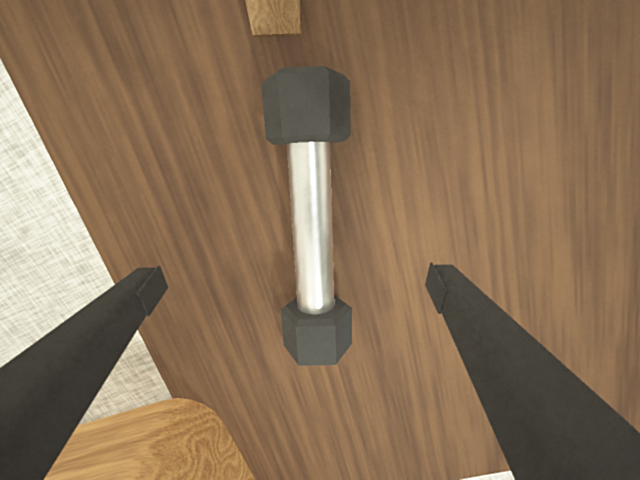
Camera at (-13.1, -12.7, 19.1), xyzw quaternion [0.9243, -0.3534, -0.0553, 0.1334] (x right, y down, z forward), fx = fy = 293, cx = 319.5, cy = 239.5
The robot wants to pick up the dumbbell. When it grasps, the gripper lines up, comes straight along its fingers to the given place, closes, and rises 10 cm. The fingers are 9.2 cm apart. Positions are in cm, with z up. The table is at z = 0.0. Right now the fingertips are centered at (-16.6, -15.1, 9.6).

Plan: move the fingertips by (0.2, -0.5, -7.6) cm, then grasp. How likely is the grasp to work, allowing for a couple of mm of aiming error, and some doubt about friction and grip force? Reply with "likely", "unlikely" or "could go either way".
likely

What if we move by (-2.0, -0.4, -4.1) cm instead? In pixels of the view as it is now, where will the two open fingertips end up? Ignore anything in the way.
(186, 273) and (370, 272)

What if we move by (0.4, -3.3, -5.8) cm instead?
(268, 271) and (432, 269)

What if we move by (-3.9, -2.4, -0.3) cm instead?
(153, 372) and (380, 371)

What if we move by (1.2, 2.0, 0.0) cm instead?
(141, 212) and (421, 208)

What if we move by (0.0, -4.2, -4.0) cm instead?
(268, 301) and (448, 299)
